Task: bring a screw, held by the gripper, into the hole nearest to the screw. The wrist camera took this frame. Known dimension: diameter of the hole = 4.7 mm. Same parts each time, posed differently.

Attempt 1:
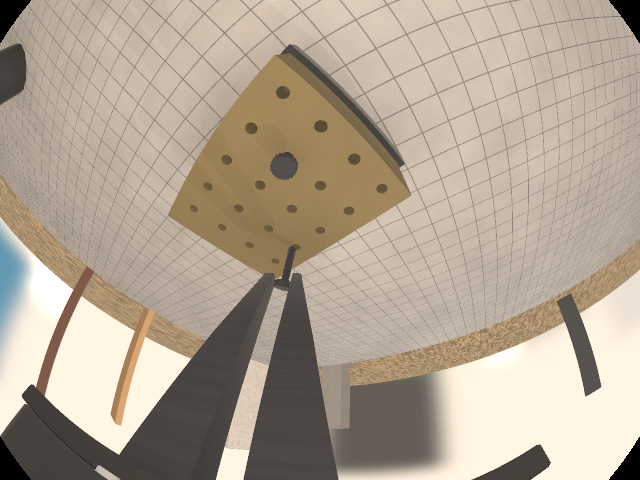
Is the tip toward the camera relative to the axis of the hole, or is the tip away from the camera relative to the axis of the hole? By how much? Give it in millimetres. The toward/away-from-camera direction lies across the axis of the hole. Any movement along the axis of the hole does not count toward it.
Toward, 1.0 mm
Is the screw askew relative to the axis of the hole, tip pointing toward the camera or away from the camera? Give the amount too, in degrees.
Toward, 19 deg
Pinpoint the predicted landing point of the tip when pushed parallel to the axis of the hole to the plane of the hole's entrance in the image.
(293, 245)
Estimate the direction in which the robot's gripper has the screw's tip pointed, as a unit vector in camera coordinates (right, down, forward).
[0.17, -0.89, 0.43]

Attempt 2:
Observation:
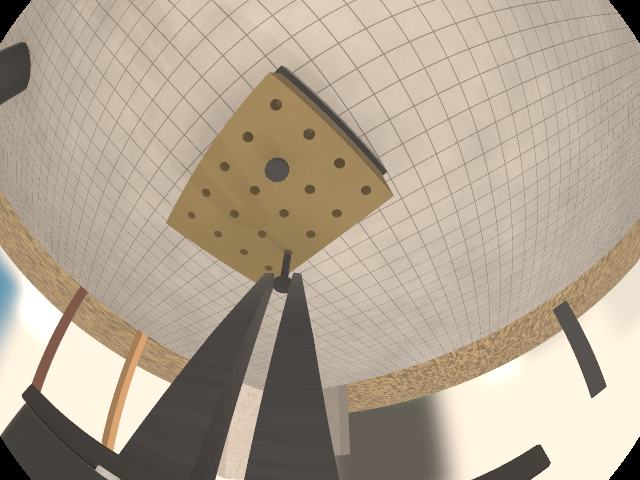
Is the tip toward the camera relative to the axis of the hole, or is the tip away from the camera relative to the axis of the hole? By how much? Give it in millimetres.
0.0 mm
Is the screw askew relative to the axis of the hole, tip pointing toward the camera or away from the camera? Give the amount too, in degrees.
0 deg
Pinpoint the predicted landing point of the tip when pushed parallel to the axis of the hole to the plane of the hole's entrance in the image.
(288, 252)
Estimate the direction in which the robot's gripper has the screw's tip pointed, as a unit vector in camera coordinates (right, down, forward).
[0.00, -0.63, 0.78]
